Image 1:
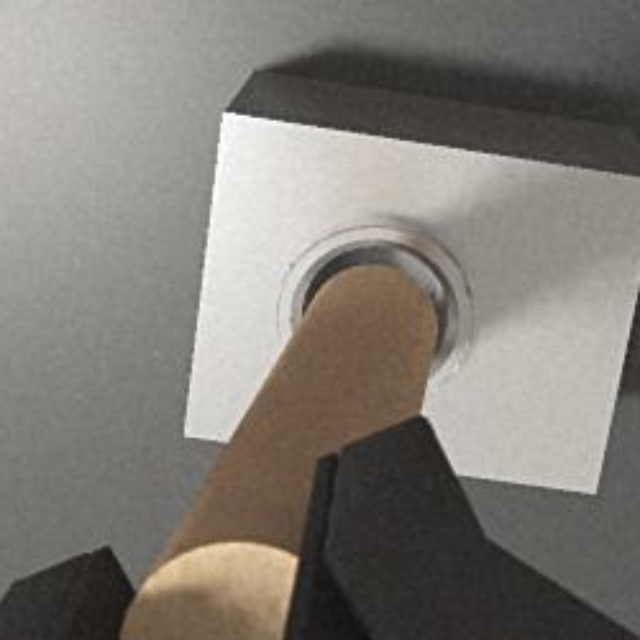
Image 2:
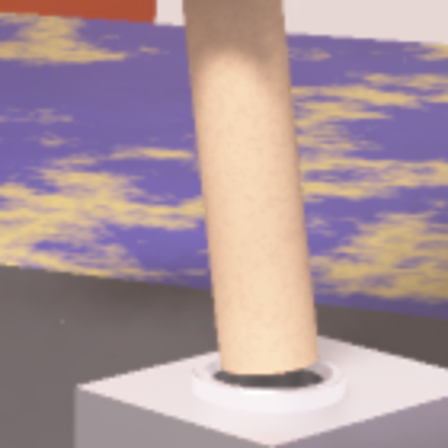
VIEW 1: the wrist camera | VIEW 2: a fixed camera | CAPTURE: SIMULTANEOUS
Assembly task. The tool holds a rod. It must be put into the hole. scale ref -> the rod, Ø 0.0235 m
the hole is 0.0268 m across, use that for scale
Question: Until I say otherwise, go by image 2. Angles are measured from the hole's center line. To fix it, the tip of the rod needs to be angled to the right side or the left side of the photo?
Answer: It needs to be angled to the left side.

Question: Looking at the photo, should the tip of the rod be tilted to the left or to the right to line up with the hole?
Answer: To the left.
